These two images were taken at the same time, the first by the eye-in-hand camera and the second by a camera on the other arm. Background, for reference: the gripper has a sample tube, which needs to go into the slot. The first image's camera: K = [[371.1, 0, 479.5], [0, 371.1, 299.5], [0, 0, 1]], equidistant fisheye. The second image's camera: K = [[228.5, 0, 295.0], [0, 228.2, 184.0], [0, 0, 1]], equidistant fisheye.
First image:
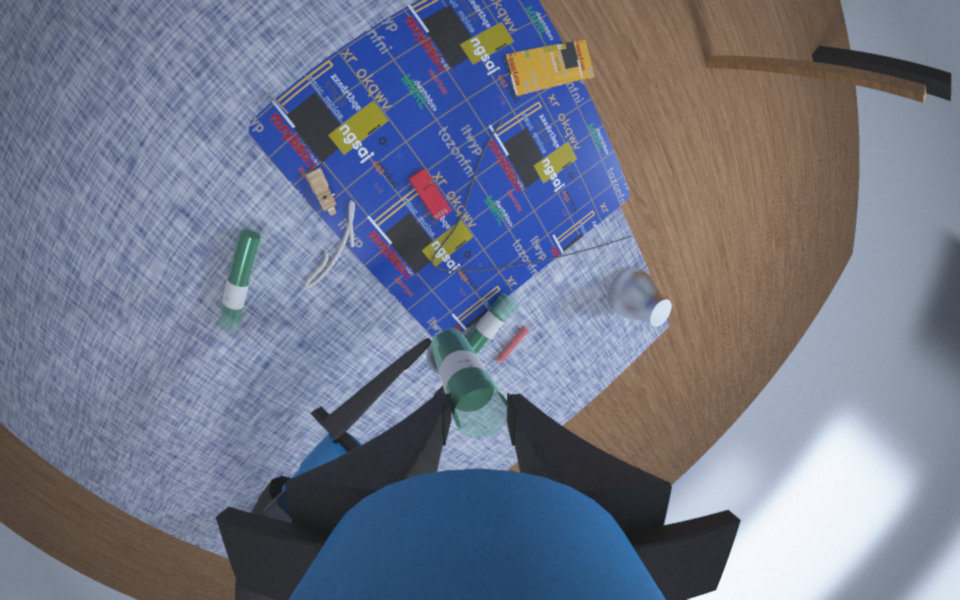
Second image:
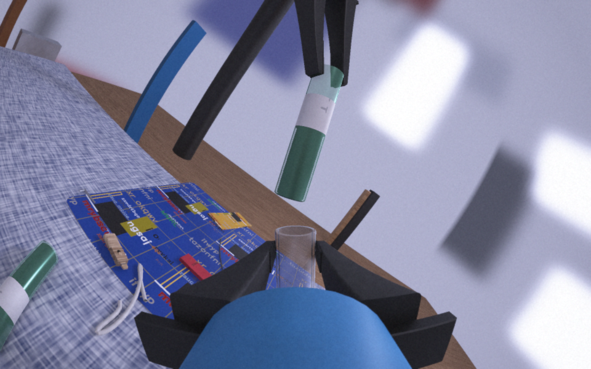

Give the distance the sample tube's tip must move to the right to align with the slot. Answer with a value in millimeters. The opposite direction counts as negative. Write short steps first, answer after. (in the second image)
Tip at (289, 197), slot at (295, 230)
Gap along the axis ≈ 25.5 mm
Pushed straight in, it lands at (289, 226)
Its miss has a component of 5.8 px to the left
Scale that way ≈ 1.2 px/mm
Offset = 5.8 / 1.2 = 4.8 mm
Answer: +4.8
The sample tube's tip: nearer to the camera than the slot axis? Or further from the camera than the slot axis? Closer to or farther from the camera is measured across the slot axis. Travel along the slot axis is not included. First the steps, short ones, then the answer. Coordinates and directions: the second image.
Tip at (289, 197), slot at (295, 230)
Gap along the axis ≈ 25.5 mm
Pushed straight in, it lands at (289, 226)
Its miss has a component of 3.6 px further from the camera
Scale that way ≈ 0.29 px/mm
Offset = 3.6 / 0.29 = 12.4 mm
Answer: Further
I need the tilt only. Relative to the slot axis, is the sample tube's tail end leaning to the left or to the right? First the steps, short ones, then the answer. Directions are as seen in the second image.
Tip at (289, 197)
50 mm back along its center line: (307, 141)
If it were straight, that would be at (289, 138)
The difference has a component of 18.0 px to the right
At about 1.18 px/mm, that's 18.0 / 1.18 = 15.3 mm
Its tail end leans asin(15.3 / 50) = 18° that way, so its tip points to the left
Answer: Right
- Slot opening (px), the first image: (445, 356)
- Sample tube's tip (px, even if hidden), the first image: (448, 344)
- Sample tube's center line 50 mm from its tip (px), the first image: (459, 366)
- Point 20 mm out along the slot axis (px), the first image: (443, 359)
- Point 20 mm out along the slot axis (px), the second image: (295, 206)
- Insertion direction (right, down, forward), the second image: [0.00, 1.00, 0.06]
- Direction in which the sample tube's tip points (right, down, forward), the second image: [-0.30, 0.95, 0.05]
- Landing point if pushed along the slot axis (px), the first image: (451, 341)
